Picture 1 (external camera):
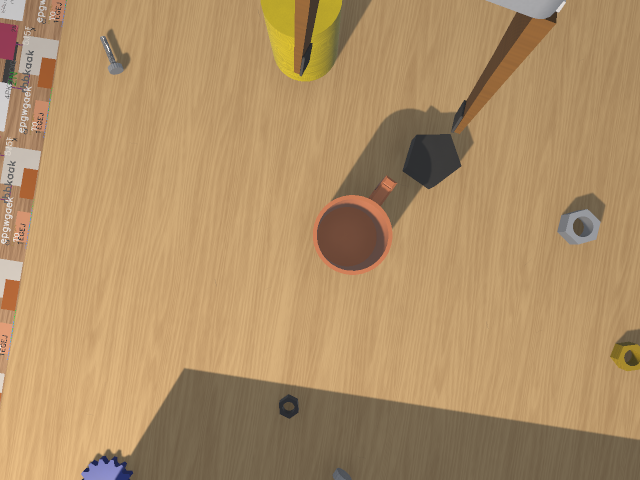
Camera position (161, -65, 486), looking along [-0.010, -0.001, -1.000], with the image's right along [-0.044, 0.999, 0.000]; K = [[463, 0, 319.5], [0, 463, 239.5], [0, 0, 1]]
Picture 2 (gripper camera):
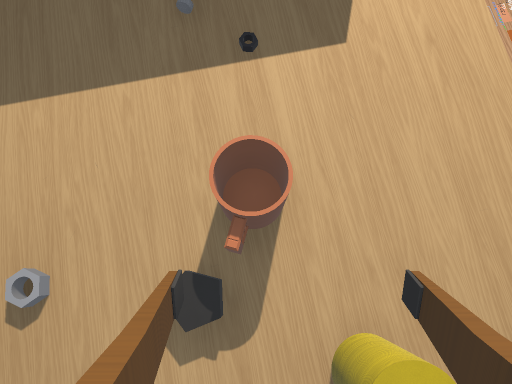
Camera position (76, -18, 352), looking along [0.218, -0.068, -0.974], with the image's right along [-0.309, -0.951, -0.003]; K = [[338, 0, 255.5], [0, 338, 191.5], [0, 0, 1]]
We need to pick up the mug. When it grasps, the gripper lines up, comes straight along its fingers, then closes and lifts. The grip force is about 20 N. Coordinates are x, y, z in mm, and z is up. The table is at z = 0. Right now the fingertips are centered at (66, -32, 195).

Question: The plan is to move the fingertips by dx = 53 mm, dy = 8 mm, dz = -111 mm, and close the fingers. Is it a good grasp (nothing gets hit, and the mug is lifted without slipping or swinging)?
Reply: No

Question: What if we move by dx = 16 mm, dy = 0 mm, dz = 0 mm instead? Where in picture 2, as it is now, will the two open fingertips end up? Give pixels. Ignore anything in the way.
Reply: (174, 250) and (389, 249)

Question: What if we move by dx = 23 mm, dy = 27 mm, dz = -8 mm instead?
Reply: (120, 255) and (324, 255)
